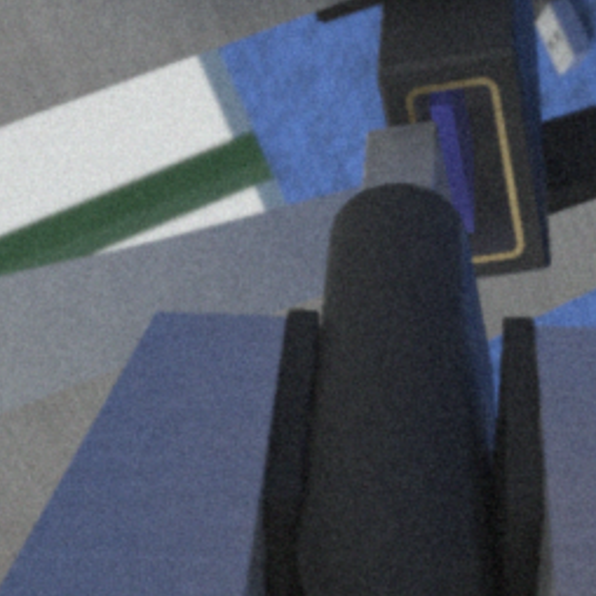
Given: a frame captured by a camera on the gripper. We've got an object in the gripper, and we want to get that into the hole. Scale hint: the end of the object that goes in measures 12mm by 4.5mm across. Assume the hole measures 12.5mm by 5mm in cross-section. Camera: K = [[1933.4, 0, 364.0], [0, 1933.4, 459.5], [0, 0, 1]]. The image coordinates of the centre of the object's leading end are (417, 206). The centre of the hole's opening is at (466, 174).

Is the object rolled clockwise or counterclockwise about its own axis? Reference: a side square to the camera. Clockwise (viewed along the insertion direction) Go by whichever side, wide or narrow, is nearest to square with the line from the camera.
counterclockwise

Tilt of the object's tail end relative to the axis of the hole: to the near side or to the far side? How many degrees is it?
0.0°
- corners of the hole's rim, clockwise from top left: (411, 94), (490, 82), (518, 250), (444, 261)

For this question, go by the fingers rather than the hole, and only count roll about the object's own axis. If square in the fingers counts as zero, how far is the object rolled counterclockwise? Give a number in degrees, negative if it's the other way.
11.9
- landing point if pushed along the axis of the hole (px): (418, 187)
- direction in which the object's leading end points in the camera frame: [0.04, -0.61, 0.79]

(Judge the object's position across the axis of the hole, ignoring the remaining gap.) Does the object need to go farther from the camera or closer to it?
Closer to the camera, by 1.0 mm.

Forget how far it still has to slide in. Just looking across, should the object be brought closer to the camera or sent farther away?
closer
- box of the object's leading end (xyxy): [365, 118, 467, 288]
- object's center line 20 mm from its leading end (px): (411, 388)

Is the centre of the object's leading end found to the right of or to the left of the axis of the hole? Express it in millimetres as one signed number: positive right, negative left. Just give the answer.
-3.1

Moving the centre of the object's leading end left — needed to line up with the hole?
no
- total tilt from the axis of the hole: 0.1°
